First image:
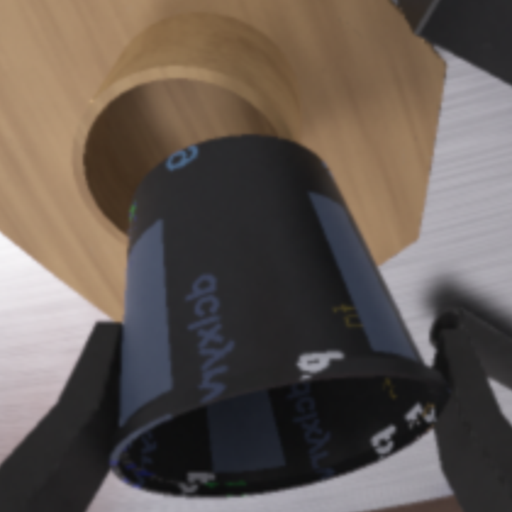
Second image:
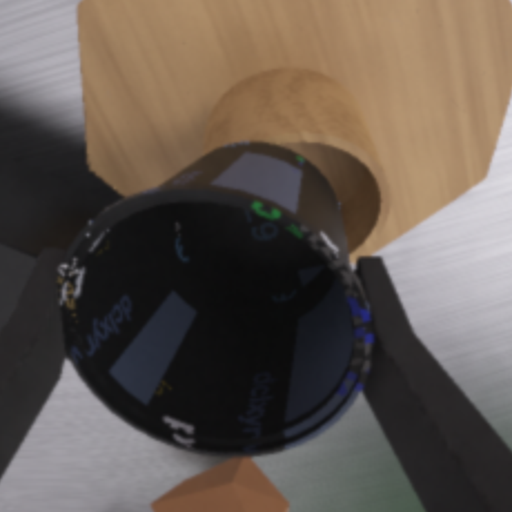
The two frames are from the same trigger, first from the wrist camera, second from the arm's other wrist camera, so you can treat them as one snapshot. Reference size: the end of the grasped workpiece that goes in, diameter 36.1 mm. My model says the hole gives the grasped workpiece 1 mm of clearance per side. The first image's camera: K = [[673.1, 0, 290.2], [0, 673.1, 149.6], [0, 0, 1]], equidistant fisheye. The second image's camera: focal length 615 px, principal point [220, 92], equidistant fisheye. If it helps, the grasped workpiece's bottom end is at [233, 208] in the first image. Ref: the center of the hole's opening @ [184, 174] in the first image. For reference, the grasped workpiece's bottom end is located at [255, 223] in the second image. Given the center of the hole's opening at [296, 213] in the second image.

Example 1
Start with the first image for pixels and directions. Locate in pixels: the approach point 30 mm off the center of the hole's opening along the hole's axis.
[156, 283]

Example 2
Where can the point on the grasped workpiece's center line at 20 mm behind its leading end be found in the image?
[253, 307]

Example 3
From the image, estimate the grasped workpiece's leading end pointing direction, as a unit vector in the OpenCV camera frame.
[-0.21, -0.71, 0.67]

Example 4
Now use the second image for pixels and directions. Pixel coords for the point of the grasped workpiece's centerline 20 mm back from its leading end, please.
[236, 268]

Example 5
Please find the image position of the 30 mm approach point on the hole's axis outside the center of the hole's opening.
[310, 317]

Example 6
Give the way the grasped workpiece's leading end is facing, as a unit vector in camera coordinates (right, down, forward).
[0.22, -0.20, 0.96]

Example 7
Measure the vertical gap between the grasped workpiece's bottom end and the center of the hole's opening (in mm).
6.6

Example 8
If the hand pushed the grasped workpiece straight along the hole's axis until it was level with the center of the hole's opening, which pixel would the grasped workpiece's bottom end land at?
[254, 204]

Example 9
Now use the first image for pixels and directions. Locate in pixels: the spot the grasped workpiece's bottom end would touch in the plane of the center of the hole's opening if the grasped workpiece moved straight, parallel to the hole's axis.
[236, 188]

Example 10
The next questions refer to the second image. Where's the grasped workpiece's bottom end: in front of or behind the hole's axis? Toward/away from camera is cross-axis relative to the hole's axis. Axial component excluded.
In front

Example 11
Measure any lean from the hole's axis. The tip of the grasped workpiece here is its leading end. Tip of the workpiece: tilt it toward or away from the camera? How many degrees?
Toward, 19°

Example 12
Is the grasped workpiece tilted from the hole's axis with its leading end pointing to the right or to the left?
Right

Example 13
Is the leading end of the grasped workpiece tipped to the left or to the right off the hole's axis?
Right

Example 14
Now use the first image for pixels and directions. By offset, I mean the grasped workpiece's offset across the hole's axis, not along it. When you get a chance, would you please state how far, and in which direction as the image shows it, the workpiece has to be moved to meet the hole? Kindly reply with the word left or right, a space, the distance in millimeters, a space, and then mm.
left 9.8 mm

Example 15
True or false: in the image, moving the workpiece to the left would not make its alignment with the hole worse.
True
